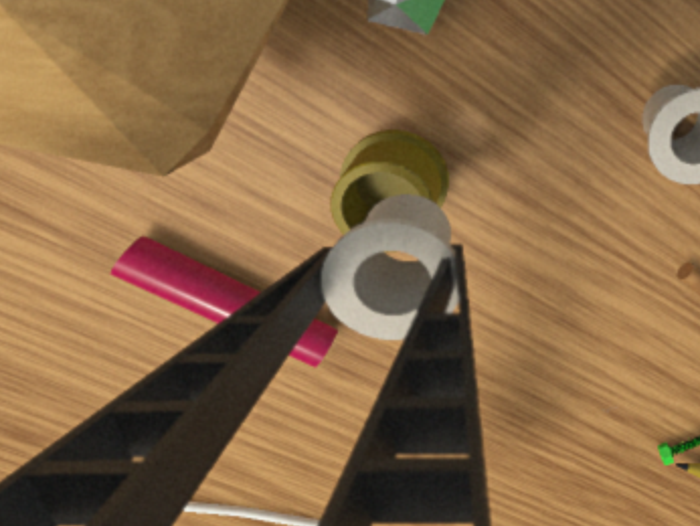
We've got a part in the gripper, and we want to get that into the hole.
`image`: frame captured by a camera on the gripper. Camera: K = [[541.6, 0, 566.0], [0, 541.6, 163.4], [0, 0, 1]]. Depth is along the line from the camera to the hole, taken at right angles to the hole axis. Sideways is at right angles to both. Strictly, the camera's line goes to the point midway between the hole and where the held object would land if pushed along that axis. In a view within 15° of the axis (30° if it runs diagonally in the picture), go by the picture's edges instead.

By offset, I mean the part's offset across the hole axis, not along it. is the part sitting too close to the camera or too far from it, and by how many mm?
too close to the camera, 5.8 mm
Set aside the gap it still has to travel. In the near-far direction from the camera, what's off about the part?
It's too near the camera.
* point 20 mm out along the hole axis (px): (363, 250)
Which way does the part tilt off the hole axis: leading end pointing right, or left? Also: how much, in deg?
left, 1°
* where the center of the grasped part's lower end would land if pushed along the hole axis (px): (419, 199)
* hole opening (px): (382, 209)
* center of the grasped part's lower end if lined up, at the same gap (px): (366, 244)
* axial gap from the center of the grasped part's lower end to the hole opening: 17.5 mm
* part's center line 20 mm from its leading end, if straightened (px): (391, 285)
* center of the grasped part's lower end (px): (408, 233)
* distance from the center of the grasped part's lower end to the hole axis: 9.4 mm
